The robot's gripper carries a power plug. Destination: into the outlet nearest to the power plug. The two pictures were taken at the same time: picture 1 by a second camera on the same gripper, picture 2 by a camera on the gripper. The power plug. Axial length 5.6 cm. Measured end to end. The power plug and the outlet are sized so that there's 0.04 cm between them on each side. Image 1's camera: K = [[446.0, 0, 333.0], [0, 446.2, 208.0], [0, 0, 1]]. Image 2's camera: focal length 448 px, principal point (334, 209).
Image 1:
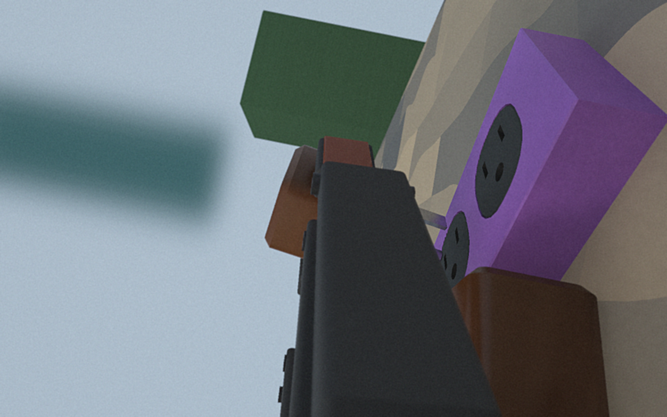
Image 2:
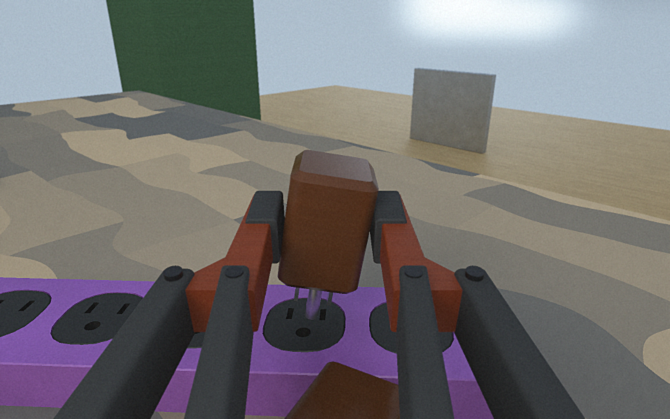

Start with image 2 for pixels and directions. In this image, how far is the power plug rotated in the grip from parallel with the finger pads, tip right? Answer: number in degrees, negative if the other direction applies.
-9
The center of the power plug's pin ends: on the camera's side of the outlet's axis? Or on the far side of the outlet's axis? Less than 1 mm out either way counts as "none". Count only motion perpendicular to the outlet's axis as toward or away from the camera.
far side
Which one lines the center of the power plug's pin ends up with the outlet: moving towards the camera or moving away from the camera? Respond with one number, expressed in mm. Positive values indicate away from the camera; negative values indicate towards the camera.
-1.8
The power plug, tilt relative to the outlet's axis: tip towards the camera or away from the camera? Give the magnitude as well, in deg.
away, 1 deg
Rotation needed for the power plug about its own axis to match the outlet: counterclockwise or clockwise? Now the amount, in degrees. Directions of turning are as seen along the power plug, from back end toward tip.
clockwise, 3 deg
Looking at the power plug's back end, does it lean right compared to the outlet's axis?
yes
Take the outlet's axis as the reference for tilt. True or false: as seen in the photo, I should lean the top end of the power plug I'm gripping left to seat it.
True
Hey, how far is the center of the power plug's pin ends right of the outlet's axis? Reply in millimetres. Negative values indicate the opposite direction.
+2.7
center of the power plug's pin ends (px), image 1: (438, 246)
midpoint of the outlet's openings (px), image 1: (452, 259)
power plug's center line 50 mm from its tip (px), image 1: (298, 198)
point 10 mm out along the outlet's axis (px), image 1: (423, 253)
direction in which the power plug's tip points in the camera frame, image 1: [0.94, 0.32, 0.09]
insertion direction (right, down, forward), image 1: [0.98, 0.19, 0.00]
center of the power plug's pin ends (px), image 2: (311, 307)
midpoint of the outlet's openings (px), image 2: (304, 322)
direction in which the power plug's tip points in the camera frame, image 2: [-0.16, 0.91, 0.39]
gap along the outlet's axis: 5.3 mm
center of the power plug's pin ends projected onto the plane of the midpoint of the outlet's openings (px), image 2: (312, 318)
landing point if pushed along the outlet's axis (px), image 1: (454, 249)
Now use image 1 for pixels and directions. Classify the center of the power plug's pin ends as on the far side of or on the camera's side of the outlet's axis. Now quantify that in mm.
0.0 mm
